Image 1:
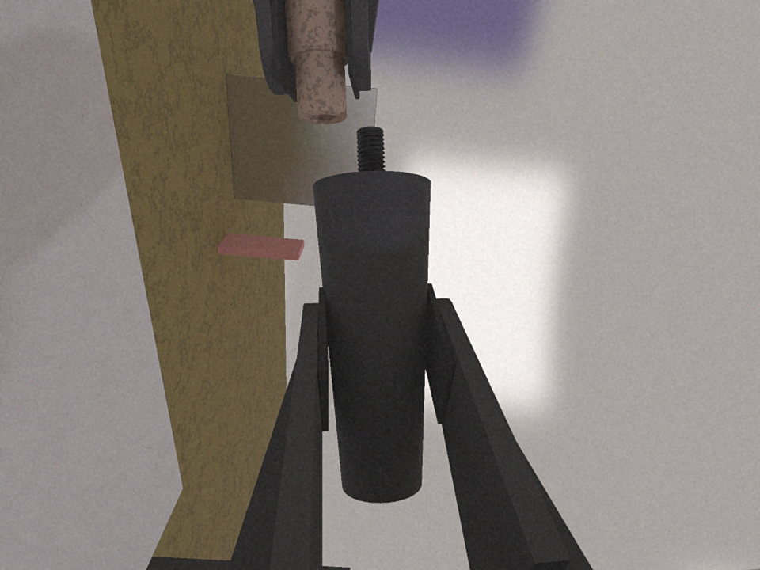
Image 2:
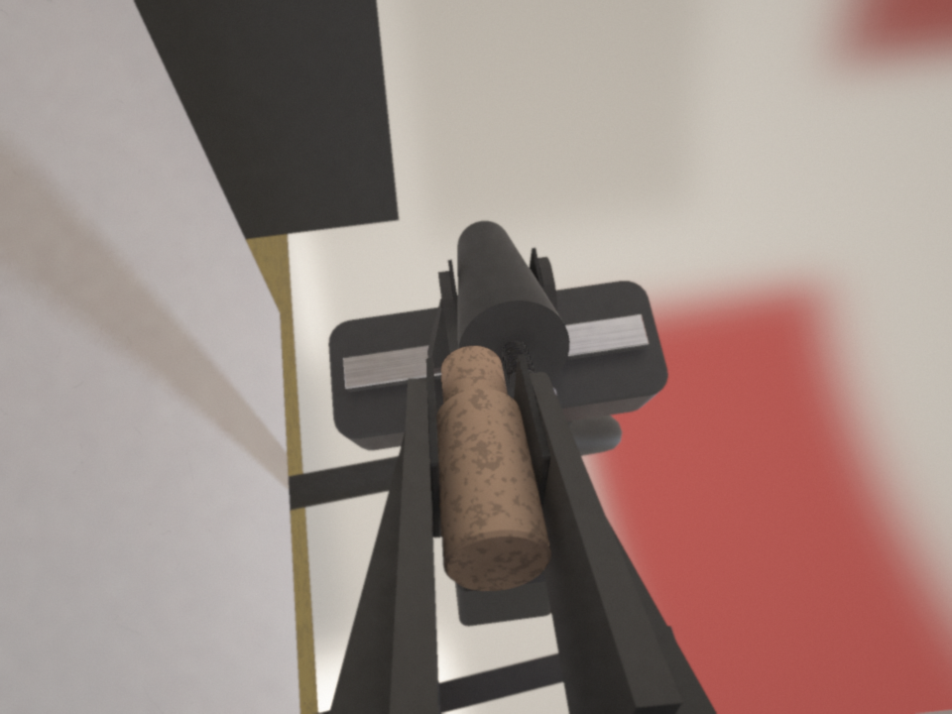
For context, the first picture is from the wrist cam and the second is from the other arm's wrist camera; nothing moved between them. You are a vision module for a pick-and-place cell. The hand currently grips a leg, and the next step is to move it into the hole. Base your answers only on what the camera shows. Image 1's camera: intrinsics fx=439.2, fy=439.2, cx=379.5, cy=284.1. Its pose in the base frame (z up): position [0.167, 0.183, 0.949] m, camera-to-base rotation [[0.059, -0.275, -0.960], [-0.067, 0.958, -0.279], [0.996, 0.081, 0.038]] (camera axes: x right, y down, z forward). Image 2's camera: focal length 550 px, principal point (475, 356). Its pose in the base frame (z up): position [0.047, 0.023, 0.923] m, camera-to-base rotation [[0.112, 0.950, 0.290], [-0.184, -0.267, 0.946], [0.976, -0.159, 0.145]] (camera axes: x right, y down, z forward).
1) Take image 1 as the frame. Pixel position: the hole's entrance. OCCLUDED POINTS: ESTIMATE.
(322, 118)
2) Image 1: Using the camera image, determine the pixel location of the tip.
(370, 130)
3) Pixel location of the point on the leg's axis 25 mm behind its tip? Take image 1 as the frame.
(374, 247)
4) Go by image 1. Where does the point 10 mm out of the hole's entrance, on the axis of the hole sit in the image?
(325, 163)
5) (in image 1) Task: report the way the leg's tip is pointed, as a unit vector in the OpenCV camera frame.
[-0.03, -1.00, 0.00]
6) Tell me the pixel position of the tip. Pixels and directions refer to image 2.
(523, 381)
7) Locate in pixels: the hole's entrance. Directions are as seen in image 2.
(471, 368)
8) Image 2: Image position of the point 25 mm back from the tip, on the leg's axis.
(506, 322)
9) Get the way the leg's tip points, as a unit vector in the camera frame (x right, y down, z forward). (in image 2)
[0.09, 0.53, -0.84]
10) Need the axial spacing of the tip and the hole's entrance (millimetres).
5
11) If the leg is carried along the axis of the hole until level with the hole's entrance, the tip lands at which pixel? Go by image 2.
(527, 398)
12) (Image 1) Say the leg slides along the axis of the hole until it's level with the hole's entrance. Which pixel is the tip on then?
(369, 106)
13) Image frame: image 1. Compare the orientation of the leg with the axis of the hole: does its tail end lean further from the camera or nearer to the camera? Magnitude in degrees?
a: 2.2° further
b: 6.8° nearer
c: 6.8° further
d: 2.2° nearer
b
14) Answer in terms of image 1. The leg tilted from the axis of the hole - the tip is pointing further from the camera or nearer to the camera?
further
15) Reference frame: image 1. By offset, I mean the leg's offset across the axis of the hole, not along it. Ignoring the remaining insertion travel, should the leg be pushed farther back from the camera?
Yes.
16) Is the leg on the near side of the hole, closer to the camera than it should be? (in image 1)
Yes
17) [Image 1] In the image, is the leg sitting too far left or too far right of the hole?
Right
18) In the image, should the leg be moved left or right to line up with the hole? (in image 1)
Left
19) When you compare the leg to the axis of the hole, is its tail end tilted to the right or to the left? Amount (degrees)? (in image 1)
0.6° left
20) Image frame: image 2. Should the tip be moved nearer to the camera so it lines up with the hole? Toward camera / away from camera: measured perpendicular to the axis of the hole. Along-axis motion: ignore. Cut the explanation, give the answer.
yes
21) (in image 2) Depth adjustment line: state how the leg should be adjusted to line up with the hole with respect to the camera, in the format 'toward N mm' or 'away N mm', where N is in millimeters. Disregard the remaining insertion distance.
toward 10 mm
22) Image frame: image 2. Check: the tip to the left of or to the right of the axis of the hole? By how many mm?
9 mm right
